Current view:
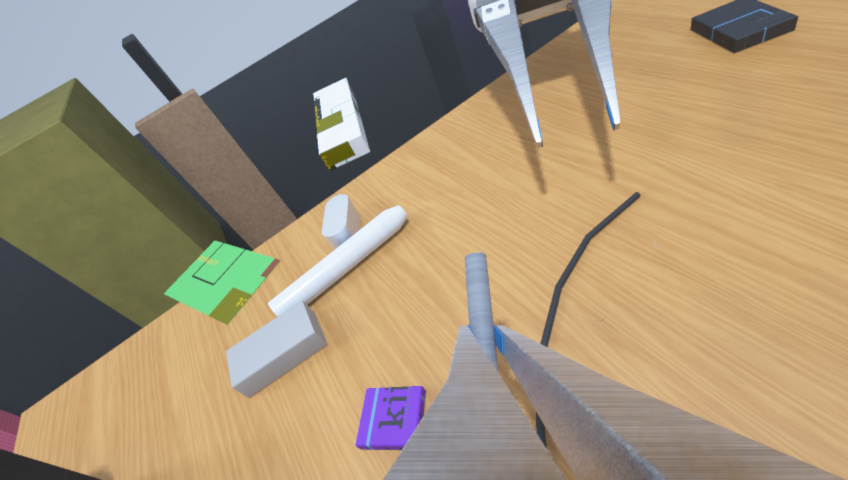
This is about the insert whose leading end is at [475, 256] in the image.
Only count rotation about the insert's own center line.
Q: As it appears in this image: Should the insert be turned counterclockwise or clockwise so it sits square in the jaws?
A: Clockwise
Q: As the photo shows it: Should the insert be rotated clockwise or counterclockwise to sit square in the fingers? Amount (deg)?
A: Clockwise, 17°
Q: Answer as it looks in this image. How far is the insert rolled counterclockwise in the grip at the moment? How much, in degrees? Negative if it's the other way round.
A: +17
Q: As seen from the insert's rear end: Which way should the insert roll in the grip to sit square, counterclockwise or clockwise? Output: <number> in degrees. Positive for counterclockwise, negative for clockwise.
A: -17
